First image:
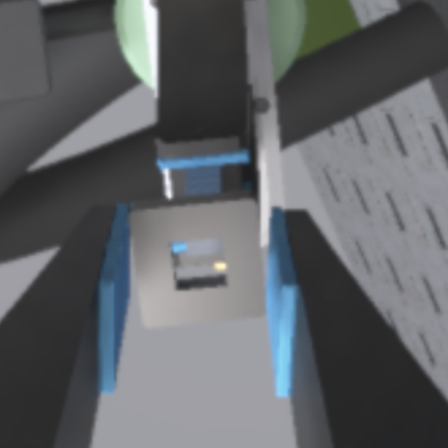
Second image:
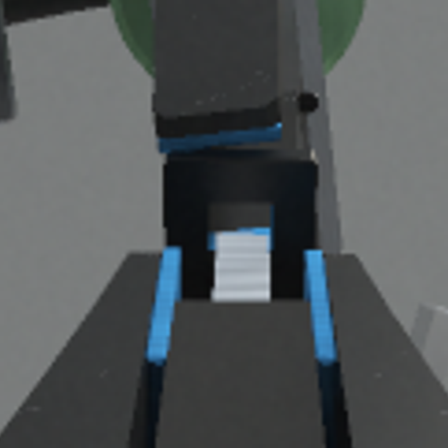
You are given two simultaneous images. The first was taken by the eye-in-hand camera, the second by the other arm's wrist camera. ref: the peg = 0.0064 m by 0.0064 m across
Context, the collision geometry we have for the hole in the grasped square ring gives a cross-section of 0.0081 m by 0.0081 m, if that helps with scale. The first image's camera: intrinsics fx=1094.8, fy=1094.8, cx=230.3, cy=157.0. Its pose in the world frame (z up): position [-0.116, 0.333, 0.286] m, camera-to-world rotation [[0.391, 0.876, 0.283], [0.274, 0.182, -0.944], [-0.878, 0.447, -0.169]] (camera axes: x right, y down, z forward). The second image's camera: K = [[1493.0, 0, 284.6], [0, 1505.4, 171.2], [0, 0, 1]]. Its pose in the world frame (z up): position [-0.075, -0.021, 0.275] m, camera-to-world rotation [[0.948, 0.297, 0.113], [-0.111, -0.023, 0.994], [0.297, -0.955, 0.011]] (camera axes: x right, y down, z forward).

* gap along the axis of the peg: 7.5 mm
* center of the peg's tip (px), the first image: [203, 237]
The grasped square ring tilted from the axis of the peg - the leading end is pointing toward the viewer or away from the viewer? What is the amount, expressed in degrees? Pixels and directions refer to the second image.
0.1° toward
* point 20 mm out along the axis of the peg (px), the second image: [243, 207]
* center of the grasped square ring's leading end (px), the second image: [240, 233]
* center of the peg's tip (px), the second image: [242, 258]
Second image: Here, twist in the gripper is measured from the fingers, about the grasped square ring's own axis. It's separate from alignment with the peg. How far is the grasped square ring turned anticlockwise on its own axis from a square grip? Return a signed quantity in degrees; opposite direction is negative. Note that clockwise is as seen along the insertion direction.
+7.5
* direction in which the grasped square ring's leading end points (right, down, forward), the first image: [-0.02, -0.30, 0.95]
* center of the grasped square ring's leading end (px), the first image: [199, 253]
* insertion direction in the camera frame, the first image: [-0.02, -0.30, 0.95]
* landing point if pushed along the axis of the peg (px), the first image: [199, 235]
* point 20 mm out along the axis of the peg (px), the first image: [202, 287]
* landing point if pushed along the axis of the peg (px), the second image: [239, 253]
